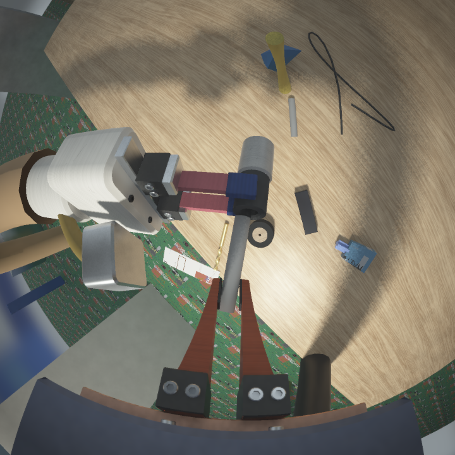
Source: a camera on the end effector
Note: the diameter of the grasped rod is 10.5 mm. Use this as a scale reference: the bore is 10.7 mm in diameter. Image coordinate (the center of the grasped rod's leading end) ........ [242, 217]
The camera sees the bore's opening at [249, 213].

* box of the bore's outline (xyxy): [240, 209, 257, 216]
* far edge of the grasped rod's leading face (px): [242, 219]
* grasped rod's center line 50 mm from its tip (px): [229, 294]
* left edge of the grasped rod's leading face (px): [234, 216]
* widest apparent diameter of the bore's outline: 17 px
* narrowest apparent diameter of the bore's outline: 7 px
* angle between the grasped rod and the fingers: 45°
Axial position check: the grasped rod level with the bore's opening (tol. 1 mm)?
yes
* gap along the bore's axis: 0.09 cm
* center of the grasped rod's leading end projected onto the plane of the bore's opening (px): [242, 216]
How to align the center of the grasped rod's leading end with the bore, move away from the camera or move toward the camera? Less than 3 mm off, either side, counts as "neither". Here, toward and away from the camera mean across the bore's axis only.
toward
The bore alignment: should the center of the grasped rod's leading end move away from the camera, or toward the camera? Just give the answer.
toward
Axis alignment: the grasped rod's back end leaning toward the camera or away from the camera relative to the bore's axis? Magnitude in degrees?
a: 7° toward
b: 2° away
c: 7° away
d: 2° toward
c
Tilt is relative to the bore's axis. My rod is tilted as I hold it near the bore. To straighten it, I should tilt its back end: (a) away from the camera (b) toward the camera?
b
